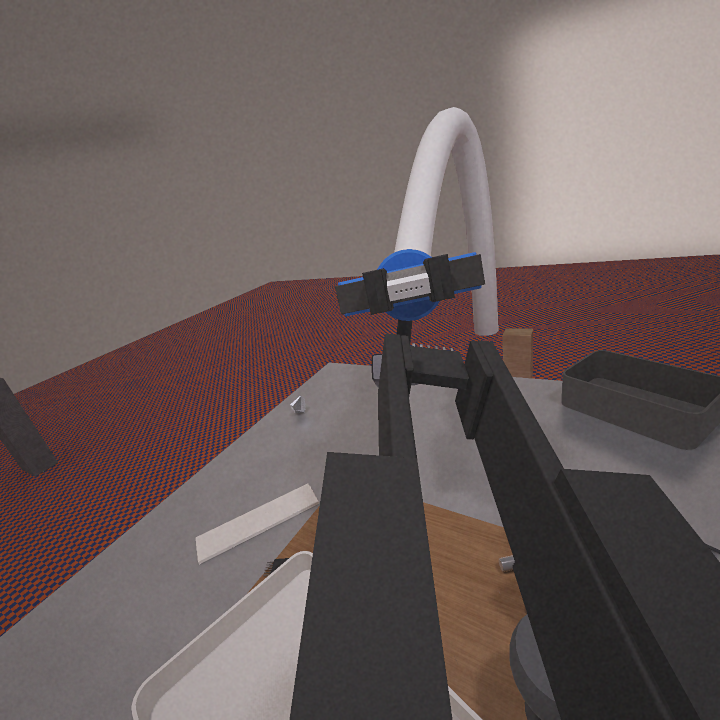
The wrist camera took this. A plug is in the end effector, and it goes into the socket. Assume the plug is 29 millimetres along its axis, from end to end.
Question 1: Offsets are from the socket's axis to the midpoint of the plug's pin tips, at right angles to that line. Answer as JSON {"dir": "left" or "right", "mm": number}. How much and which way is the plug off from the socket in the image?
{"dir": "right", "mm": 4.2}
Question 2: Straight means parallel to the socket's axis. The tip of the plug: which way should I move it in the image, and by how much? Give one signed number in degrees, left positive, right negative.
2°
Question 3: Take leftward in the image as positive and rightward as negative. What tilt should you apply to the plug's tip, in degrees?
2°
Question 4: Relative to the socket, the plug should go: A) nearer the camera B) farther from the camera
B
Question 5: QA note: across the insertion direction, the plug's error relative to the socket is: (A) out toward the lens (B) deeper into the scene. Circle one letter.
A
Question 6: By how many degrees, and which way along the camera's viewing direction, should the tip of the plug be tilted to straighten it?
9° toward the camera
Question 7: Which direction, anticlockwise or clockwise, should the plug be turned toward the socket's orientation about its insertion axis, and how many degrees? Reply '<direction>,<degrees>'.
anticlockwise,18
